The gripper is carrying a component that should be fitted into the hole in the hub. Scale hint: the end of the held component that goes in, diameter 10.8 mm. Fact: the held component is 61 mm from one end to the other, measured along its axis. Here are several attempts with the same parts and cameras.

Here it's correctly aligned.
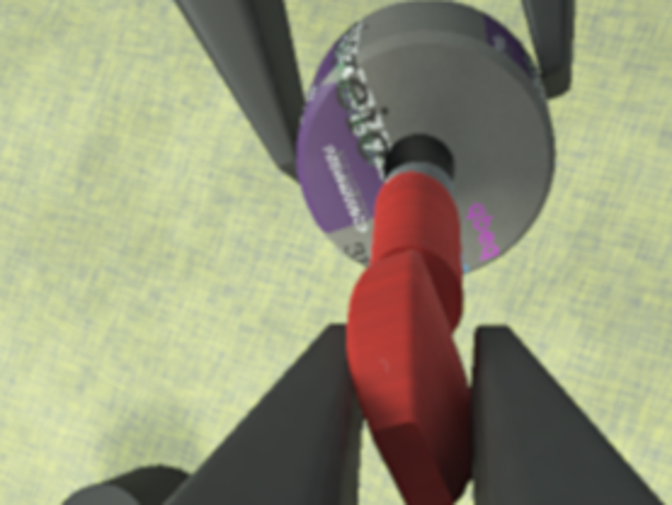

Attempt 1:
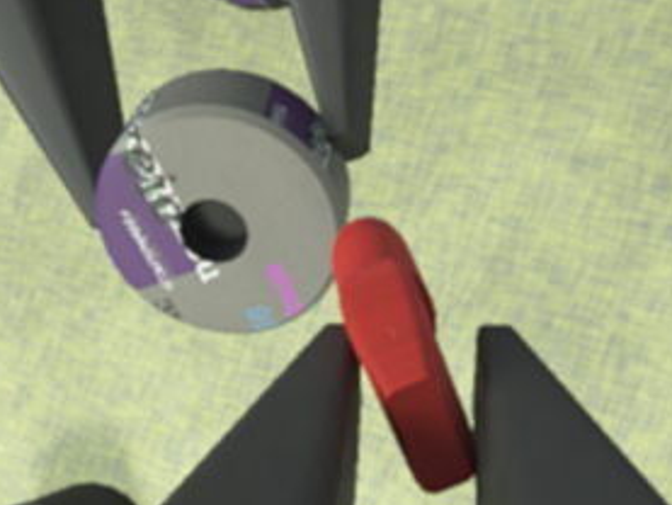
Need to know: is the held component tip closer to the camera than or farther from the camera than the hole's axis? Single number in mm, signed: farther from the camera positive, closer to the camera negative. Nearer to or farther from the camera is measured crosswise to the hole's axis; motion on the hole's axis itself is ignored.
-7.7

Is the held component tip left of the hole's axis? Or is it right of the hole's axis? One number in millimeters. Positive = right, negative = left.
+24.0

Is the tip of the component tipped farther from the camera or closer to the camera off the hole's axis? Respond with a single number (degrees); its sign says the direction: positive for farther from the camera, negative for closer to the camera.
+13.6

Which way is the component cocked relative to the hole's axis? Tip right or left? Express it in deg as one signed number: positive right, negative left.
-5.3
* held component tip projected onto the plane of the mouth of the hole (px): (370, 227)
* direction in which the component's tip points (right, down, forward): [-0.11, -0.52, 0.85]

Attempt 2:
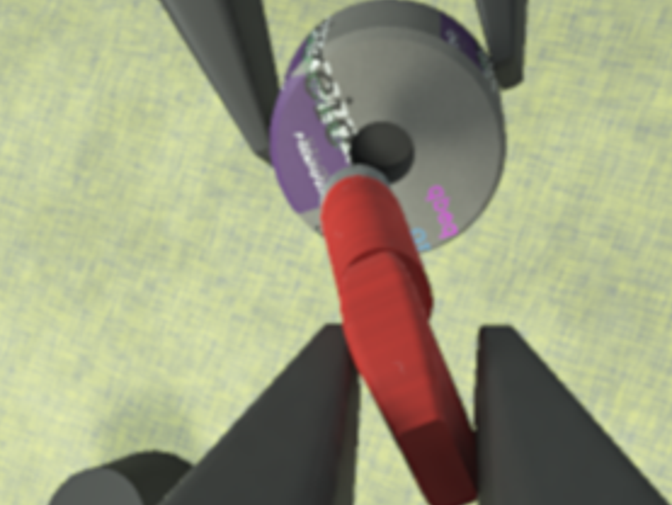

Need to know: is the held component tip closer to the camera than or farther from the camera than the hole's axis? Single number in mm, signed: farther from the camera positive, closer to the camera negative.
-3.5

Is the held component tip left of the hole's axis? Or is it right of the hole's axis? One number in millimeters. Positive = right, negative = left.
-3.3

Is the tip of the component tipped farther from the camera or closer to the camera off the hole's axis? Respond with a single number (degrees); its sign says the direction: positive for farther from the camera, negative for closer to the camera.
+1.6

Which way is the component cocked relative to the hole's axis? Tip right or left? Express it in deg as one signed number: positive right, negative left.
-11.0
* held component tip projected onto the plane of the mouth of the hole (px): (364, 131)
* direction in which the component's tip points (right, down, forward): [-0.15, -0.67, 0.73]

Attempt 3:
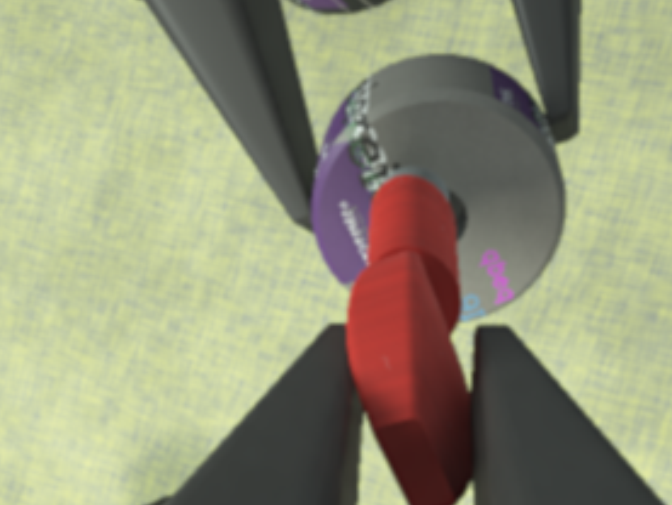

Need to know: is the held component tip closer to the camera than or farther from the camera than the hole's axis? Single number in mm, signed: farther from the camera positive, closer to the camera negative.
-6.4

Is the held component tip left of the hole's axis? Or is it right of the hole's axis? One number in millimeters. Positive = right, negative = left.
-2.9

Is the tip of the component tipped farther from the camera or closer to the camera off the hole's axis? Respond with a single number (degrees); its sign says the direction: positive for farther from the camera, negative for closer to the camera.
+0.5

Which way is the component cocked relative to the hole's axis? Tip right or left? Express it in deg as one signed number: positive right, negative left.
-0.6
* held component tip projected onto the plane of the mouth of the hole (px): (413, 181)
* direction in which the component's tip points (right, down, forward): [0.02, -0.67, 0.74]

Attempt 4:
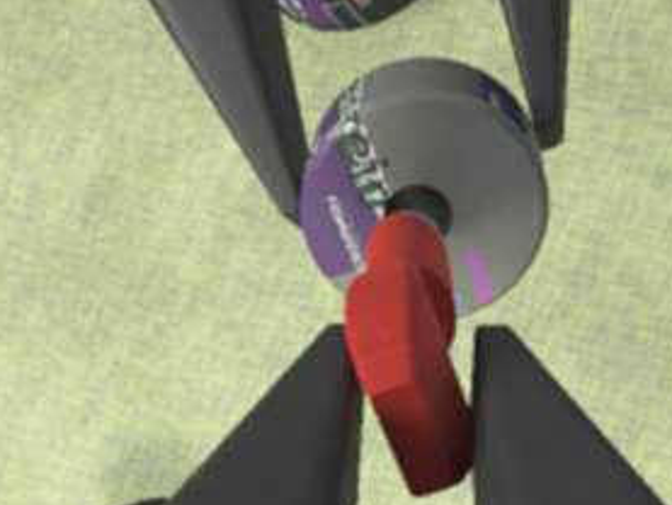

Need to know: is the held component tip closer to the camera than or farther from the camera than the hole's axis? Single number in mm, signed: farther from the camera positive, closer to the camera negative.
-0.3

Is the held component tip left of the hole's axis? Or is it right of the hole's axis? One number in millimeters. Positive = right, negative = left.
-1.4

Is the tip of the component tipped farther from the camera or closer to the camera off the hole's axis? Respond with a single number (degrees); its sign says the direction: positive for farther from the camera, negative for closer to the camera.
+8.8

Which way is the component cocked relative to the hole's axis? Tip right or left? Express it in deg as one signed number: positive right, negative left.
-1.3
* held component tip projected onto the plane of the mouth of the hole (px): (408, 216)
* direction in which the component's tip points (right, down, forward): [0.02, -0.54, 0.84]

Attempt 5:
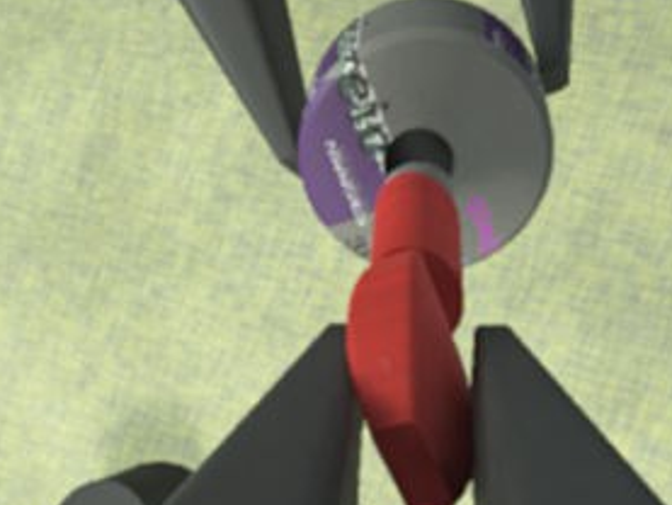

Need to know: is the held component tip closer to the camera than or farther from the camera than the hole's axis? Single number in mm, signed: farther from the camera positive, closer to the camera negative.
-0.2

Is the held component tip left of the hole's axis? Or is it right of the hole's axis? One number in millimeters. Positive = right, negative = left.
0.0

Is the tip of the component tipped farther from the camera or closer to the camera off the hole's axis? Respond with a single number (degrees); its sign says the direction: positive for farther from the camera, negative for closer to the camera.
0.0

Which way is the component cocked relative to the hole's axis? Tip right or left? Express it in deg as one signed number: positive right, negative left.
0.0
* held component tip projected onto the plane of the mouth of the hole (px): (418, 162)
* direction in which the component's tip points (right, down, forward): [0.04, -0.68, 0.73]

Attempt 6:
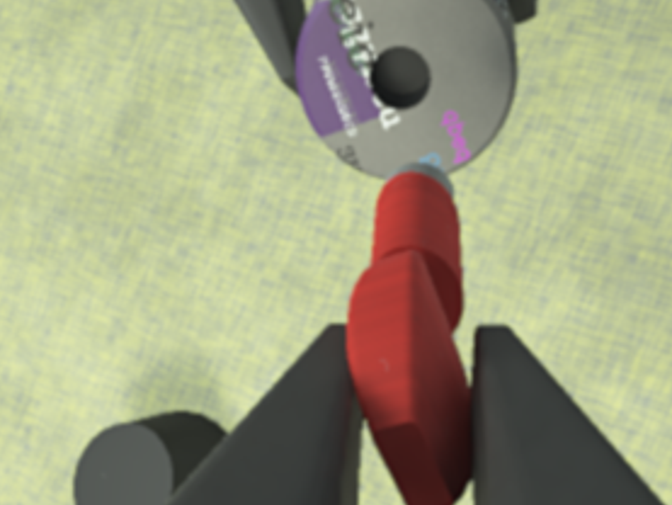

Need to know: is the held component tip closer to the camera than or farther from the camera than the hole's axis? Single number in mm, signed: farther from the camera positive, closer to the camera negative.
+0.6

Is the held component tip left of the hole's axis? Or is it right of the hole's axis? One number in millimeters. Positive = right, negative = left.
+5.5

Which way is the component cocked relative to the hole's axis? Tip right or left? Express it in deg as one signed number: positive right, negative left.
-2.3
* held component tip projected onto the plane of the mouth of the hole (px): (429, 86)
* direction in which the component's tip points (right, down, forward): [0.04, -0.68, 0.73]

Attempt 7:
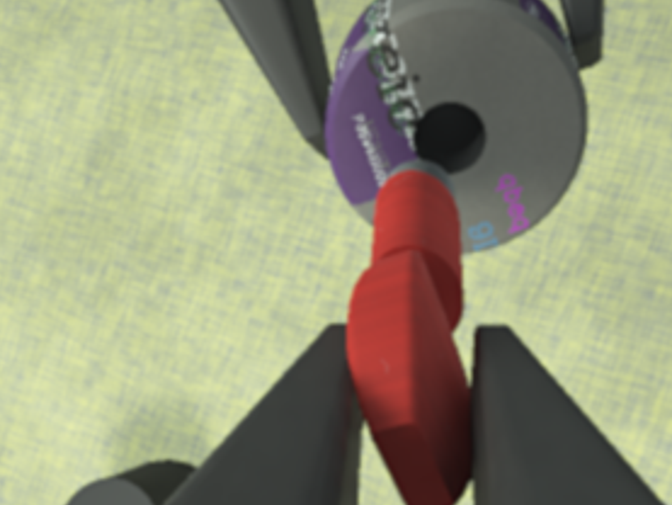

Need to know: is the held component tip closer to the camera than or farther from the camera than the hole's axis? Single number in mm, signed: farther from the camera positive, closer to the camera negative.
+3.7

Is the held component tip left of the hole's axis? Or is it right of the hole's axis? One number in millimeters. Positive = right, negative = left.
-4.7

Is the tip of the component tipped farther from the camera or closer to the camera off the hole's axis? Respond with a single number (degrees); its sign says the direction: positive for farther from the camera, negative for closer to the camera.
-0.7

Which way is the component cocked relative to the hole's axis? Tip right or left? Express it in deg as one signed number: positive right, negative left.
0.0
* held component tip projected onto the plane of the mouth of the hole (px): (418, 163)
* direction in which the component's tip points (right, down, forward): [0.04, -0.69, 0.72]
